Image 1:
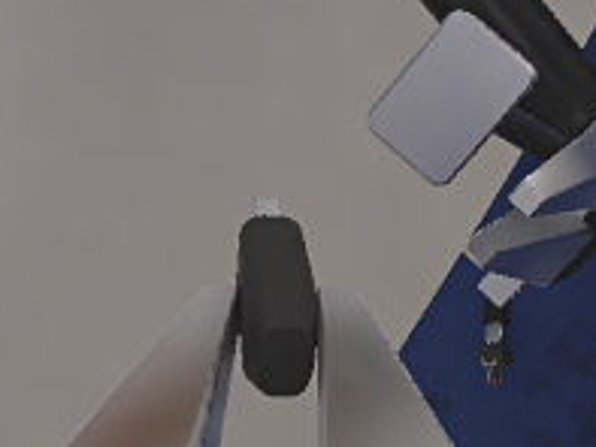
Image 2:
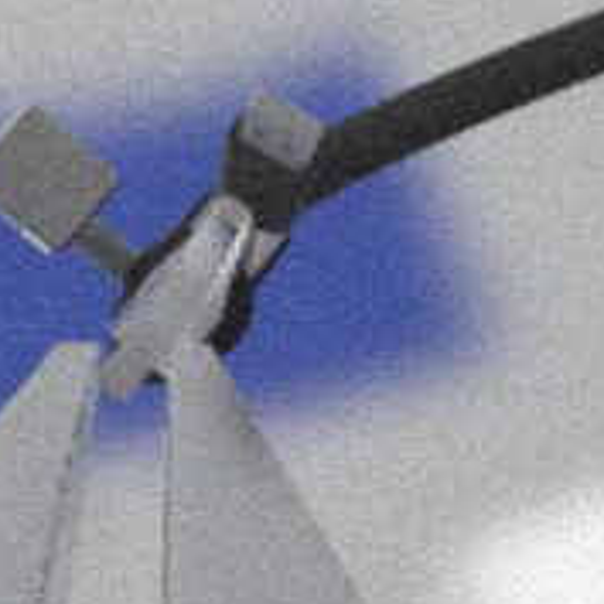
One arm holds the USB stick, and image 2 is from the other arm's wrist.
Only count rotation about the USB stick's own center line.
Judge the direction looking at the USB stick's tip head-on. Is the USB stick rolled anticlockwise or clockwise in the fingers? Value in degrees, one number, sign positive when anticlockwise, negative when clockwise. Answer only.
5
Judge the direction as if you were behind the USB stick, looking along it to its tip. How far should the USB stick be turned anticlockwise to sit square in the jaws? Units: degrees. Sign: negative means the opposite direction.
5
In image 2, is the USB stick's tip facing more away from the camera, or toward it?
toward
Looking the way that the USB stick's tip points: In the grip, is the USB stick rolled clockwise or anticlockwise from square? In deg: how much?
clockwise, 5 deg
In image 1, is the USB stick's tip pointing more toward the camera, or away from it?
away
